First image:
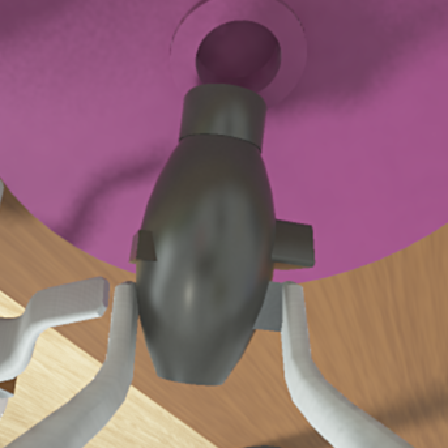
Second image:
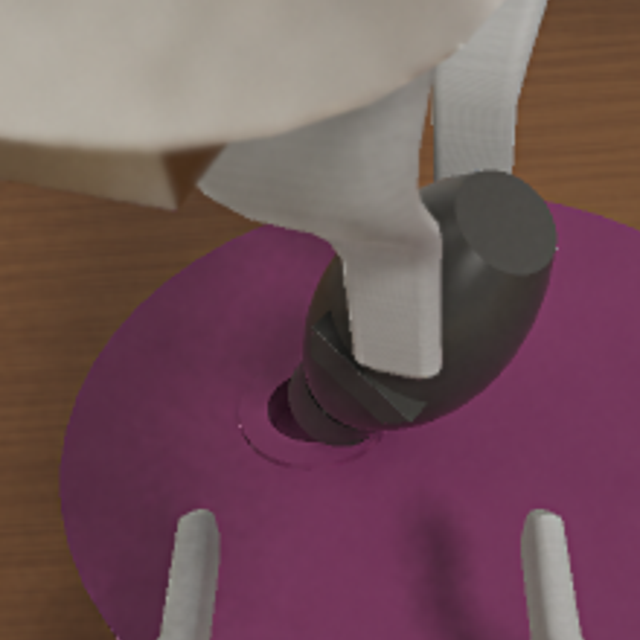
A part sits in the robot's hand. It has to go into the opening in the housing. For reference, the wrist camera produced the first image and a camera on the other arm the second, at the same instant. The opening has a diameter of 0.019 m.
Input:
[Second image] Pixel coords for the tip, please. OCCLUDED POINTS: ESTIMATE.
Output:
(334, 401)

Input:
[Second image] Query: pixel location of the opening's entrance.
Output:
(315, 405)

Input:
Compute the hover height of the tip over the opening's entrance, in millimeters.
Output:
5.9

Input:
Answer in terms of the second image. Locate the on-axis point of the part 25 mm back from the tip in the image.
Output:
(387, 345)

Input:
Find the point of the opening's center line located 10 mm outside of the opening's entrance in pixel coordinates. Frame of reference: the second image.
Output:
(309, 368)

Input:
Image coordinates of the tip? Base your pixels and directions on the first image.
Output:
(225, 100)

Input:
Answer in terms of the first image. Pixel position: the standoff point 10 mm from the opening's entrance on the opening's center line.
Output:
(242, 89)

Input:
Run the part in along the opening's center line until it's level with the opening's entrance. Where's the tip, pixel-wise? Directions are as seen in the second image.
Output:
(337, 422)

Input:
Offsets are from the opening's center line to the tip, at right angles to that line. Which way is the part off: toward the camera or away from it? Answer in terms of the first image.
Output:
Away from the camera, 5.3 mm.

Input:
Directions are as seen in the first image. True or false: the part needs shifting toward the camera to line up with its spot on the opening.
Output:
True

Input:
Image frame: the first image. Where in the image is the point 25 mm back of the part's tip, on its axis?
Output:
(211, 211)

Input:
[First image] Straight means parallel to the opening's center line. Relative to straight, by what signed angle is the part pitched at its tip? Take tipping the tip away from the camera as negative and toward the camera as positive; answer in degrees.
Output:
+30°

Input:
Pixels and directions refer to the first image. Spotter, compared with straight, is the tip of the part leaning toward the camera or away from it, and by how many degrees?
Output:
Toward the camera, 30°

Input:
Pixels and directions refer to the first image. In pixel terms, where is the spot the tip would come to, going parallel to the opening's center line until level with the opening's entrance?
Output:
(224, 84)

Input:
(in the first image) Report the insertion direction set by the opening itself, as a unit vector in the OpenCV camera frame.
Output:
[-0.04, -0.81, 0.58]

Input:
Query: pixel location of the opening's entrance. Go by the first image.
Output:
(238, 61)

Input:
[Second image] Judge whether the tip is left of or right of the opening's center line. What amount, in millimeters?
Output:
3.7 mm right

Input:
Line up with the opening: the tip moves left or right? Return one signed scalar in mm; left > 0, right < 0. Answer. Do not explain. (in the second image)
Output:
+3.7

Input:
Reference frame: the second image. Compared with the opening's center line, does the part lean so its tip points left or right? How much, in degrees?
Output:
22° left

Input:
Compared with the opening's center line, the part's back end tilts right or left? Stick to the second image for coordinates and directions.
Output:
Right
